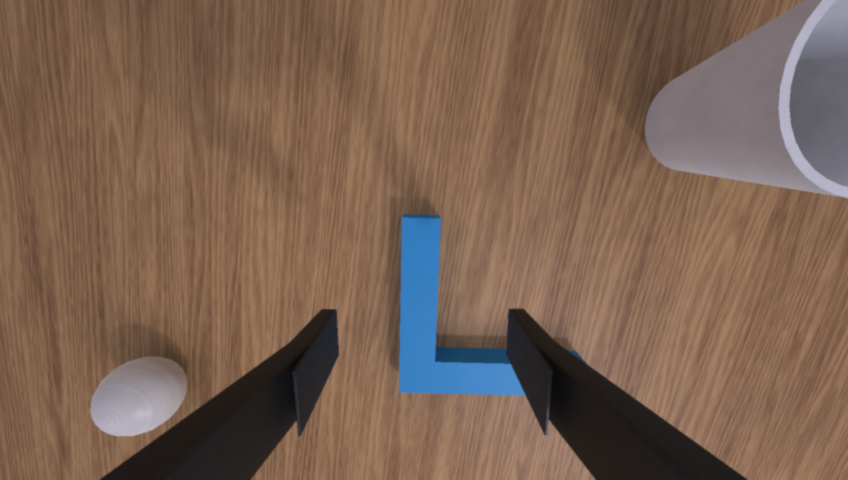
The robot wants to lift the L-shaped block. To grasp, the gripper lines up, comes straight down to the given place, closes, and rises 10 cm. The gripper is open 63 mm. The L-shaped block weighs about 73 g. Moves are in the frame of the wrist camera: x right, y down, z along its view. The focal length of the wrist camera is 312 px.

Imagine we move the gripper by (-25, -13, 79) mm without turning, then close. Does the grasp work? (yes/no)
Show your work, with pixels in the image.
Open fingertips: (332, 273) and (433, 273)
Their height above the table: 5 mm
Way in: a finger hits the L-shaped block at (434, 265).
Answer: no

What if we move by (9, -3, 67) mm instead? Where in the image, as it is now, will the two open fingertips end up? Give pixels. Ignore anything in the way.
(385, 294) and (492, 293)

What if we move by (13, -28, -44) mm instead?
(339, 268) and (611, 268)

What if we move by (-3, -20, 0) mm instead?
(331, 277) and (500, 277)

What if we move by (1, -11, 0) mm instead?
(341, 302) and (510, 301)

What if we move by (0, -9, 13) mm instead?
(346, 301) and (498, 301)

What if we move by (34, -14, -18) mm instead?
(430, 304) and (630, 303)

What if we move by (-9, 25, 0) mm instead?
(314, 399) and (483, 398)
